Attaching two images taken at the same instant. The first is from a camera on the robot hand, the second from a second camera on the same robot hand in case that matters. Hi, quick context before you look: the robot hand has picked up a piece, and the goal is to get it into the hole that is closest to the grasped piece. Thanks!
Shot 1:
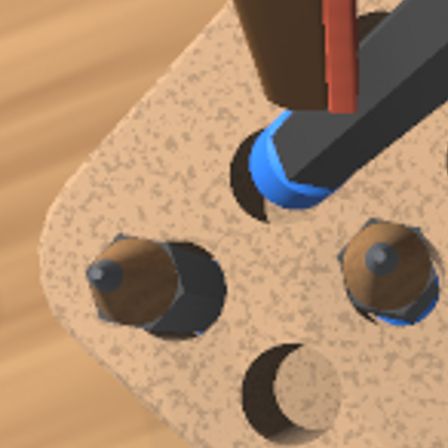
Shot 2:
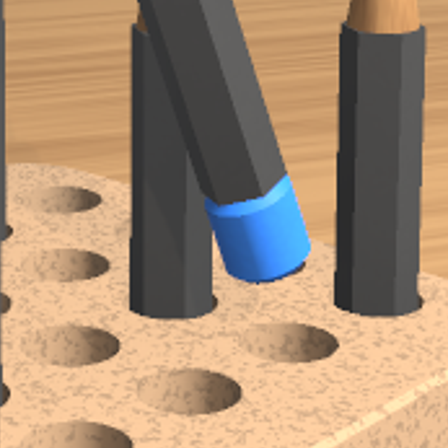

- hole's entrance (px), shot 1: (279, 175)
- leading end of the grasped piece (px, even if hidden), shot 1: (292, 167)
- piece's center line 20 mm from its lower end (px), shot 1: (350, 115)
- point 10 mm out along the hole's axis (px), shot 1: (270, 166)
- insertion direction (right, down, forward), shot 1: [0.04, 0.13, 0.99]
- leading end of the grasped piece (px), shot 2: (270, 265)
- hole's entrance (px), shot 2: (288, 342)
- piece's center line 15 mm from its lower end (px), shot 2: (224, 122)
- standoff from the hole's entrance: 7.5 mm
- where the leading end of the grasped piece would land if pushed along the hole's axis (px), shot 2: (269, 342)
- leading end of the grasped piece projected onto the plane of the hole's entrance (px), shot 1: (297, 174)
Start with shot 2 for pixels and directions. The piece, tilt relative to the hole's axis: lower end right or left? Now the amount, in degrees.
17° right
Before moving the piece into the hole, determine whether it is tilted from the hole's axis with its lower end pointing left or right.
right
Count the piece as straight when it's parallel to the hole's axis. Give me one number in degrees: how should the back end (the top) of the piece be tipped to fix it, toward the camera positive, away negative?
-9°
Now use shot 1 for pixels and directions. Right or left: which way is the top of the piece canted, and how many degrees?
Right, 18 degrees
